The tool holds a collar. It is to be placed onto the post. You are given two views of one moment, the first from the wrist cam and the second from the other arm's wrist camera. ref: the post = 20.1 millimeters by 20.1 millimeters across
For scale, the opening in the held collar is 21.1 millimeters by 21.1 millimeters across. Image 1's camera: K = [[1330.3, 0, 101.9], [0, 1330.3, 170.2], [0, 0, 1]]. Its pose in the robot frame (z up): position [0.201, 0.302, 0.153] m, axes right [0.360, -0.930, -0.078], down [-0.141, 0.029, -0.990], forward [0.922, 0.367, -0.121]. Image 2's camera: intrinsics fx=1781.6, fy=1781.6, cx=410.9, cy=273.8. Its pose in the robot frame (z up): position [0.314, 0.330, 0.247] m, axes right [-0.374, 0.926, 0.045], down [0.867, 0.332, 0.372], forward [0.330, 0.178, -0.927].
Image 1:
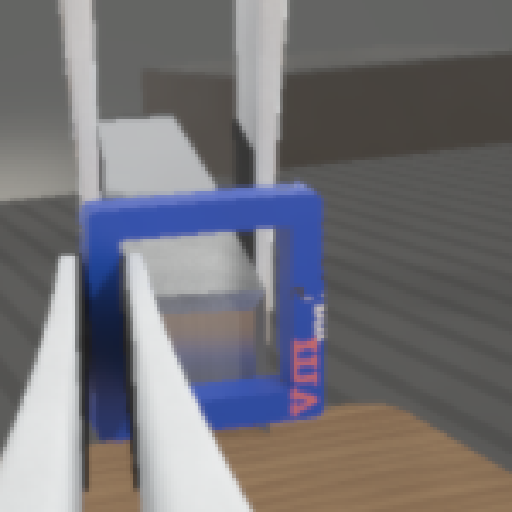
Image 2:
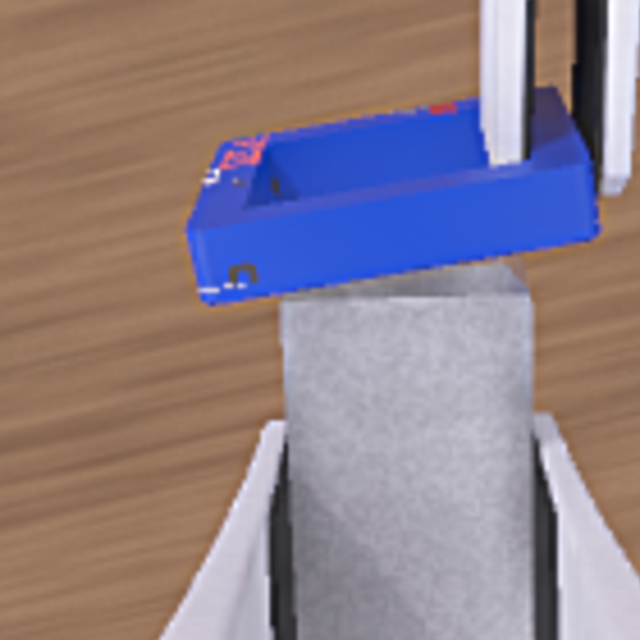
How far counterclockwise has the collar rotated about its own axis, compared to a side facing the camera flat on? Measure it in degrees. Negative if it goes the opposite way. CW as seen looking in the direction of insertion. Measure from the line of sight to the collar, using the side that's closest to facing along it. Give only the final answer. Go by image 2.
-2
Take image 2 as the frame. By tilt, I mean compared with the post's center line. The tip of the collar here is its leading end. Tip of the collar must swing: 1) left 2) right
1
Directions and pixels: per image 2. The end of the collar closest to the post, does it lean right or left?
It leans right.
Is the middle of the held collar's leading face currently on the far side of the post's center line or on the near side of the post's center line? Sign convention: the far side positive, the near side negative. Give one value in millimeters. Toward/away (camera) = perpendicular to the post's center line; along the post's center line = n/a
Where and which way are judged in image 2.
-10.6
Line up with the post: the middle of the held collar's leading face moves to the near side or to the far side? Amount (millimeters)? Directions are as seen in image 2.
10.6 mm to the far side
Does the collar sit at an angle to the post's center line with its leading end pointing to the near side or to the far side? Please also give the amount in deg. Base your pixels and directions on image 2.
0°
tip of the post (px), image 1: (193, 372)
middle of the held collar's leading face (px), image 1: (197, 304)
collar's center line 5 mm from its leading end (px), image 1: (208, 316)
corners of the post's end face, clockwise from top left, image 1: (129, 316), (254, 309), (256, 426), (134, 434)
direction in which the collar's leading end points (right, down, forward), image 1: [-0.19, -0.19, 0.96]
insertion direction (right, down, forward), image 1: [-0.04, -0.20, 0.98]
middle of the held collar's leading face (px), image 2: (400, 221)
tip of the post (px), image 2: (404, 238)
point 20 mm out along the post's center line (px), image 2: (397, 3)
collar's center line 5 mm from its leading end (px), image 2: (388, 159)
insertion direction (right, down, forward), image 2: [0.03, 0.95, 0.30]
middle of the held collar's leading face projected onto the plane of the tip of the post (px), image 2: (401, 276)
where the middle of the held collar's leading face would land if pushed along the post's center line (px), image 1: (193, 294)
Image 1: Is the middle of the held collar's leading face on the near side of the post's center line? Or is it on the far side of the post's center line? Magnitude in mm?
10.1 mm to the near side
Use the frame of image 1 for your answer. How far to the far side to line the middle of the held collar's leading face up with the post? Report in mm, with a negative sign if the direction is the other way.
10.1
